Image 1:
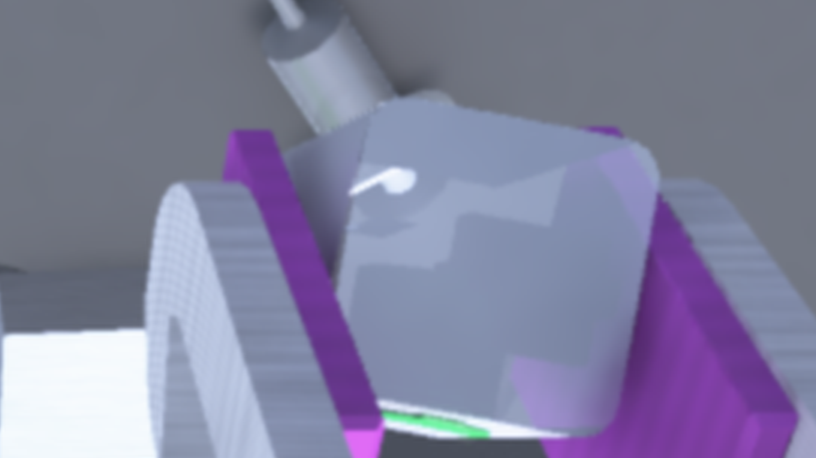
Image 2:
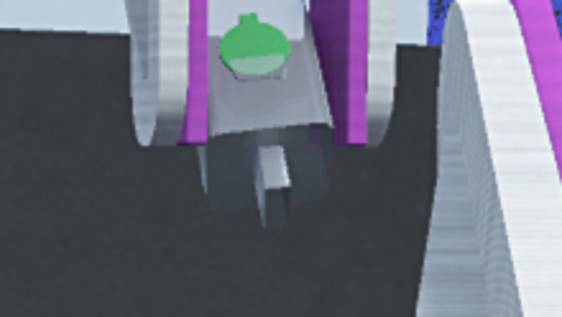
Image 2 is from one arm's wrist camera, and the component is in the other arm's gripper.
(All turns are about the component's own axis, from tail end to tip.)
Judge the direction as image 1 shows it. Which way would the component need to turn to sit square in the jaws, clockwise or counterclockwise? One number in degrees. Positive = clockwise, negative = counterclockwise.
-11.3
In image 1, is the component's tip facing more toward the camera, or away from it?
Away
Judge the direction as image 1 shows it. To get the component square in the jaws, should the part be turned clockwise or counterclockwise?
Counterclockwise
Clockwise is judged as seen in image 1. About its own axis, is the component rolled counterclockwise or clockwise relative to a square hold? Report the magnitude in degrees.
Clockwise, 11.3°
